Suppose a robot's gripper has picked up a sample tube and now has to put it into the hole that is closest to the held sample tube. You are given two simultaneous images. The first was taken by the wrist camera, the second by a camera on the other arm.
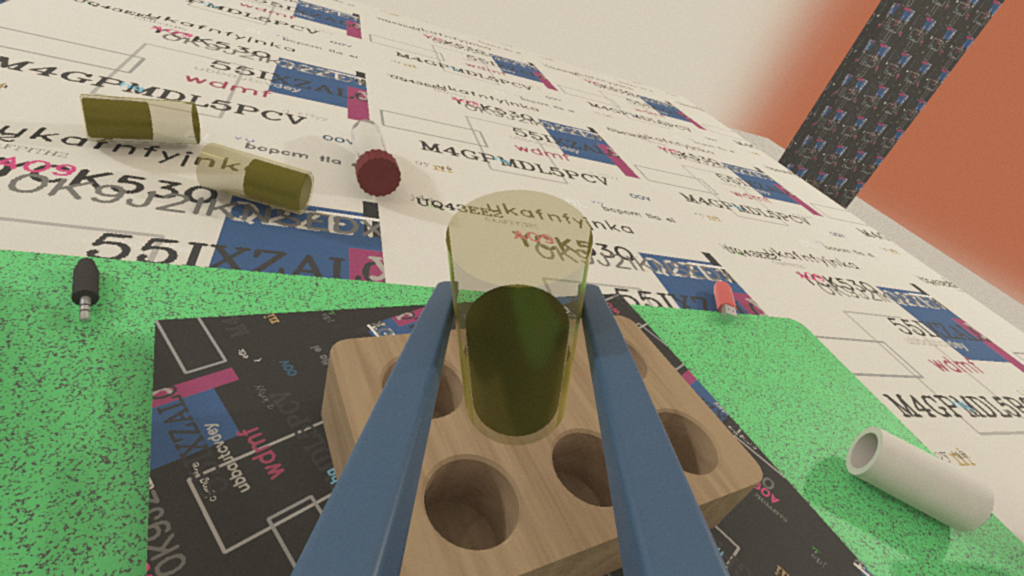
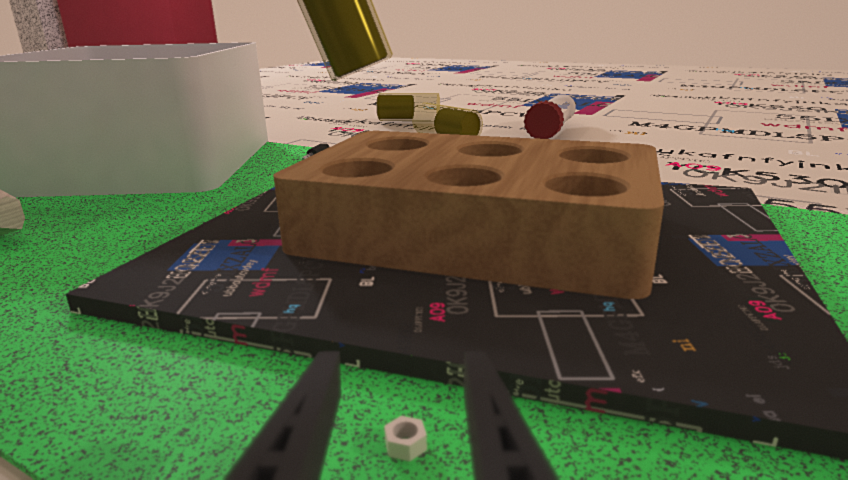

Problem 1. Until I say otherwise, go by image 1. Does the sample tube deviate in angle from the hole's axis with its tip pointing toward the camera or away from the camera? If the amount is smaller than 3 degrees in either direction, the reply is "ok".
Away
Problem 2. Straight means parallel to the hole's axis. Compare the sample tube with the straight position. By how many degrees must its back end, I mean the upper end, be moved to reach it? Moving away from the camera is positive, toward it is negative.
+17°
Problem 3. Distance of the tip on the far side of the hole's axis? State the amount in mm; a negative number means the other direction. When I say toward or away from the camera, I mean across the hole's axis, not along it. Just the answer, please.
+5.4
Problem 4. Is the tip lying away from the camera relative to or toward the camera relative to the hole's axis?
Away
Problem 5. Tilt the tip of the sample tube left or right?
Left
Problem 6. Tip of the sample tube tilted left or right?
Right
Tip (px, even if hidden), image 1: (515, 400)
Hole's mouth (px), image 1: (473, 499)
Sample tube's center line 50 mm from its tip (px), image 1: (518, 265)
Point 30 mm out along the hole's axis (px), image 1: (502, 437)
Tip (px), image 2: (363, 69)
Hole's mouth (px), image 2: (357, 166)
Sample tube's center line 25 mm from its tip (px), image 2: (337, 6)
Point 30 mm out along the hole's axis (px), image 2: (352, 94)
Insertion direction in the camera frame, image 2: [0.02, 0.93, 0.38]
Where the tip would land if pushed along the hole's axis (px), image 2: (368, 164)
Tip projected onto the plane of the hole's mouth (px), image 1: (477, 483)
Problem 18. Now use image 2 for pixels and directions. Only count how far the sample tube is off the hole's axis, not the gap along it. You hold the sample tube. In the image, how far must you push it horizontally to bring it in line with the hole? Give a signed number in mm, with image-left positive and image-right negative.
+4.8 mm
